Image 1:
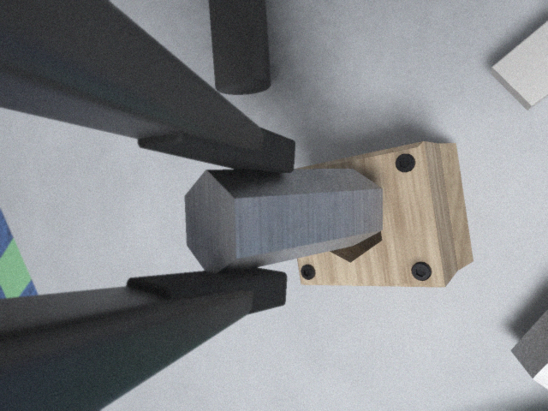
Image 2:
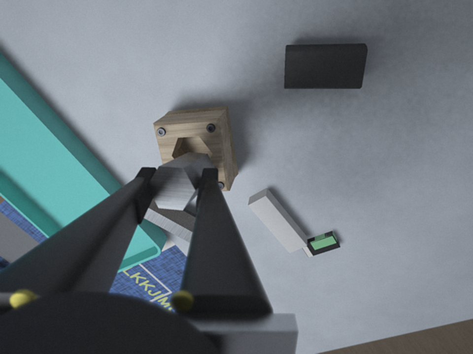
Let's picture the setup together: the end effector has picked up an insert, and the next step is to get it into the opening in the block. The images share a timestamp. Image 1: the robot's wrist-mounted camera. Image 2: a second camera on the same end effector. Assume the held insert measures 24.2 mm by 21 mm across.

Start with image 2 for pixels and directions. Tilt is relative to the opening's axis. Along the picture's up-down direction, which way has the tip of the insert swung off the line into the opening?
Downward

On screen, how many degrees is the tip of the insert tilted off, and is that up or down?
13°, down

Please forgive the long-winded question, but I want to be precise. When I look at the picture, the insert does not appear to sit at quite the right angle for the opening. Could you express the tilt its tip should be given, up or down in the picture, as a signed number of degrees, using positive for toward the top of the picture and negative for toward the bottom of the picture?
+13°

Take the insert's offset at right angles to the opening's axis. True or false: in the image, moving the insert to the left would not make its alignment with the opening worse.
True

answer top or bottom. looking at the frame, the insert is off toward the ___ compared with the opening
bottom

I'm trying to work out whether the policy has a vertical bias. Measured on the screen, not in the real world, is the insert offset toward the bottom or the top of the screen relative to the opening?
Bottom

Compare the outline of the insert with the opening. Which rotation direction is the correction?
Counterclockwise

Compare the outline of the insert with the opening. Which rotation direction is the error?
Clockwise

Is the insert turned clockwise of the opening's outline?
Yes.

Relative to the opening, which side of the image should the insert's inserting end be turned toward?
Right

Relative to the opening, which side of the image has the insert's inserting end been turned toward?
Left

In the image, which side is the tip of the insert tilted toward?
Left
